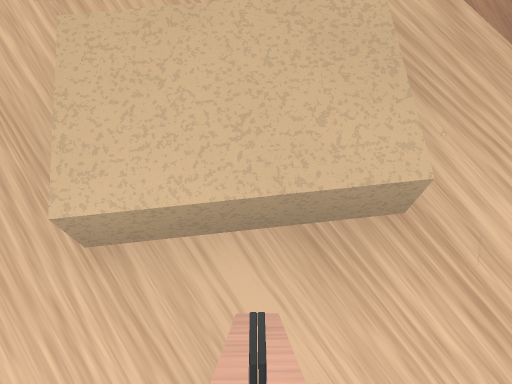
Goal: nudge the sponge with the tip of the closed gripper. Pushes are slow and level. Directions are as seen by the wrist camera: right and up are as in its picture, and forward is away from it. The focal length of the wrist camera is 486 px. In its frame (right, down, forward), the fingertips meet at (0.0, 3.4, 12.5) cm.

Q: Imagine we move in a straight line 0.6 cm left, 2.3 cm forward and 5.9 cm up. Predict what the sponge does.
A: It slides along with almost no turn.

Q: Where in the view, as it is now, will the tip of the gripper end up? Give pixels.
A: (237, 108)

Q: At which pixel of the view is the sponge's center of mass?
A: (234, 116)

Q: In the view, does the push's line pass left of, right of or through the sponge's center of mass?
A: Through it

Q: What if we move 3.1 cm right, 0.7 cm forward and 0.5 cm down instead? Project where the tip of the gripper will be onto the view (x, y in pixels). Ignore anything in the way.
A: (371, 333)
